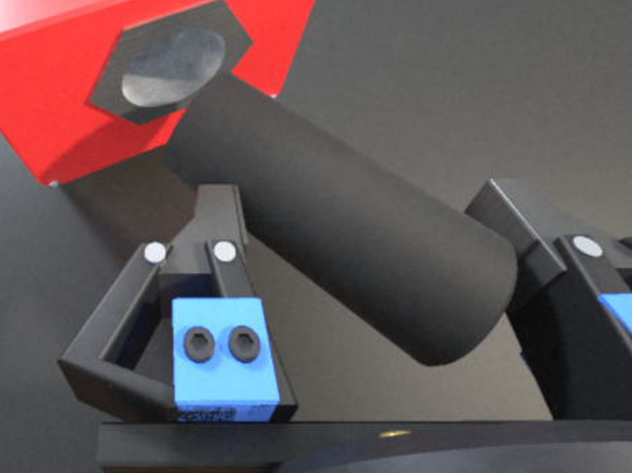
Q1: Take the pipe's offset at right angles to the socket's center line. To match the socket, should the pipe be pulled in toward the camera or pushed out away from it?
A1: Pulled in

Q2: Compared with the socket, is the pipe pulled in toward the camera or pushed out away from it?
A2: Pushed out

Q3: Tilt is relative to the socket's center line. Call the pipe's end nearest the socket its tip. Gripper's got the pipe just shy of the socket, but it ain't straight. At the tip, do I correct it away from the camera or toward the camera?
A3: Away

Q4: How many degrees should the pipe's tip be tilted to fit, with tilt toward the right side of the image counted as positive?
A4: 25.6°

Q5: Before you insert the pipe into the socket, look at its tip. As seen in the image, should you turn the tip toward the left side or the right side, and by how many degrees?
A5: The right side, 25.6 degrees

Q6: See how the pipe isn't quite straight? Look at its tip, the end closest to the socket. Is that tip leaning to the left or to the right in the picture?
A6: Left
